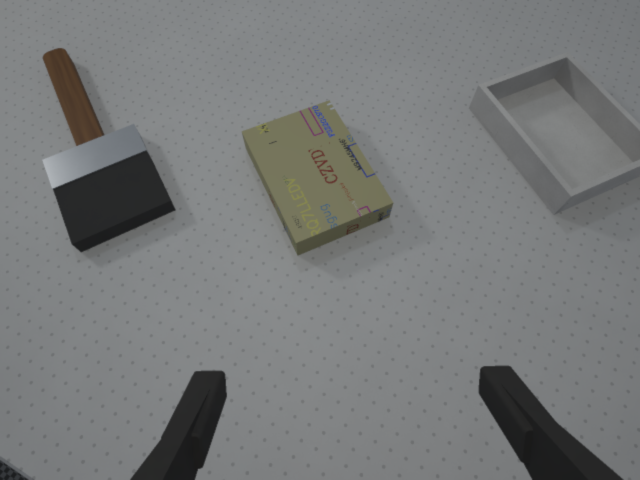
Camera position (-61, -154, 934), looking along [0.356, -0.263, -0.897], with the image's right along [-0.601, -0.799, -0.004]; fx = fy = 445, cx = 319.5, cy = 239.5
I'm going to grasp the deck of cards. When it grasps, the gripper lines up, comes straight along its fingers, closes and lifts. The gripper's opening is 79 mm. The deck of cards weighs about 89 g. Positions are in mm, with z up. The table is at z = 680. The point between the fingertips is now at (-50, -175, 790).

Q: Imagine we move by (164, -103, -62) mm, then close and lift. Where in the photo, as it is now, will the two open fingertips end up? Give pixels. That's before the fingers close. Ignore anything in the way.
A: (248, 80) and (373, 78)

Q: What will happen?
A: The fingers miss it, and close on air.
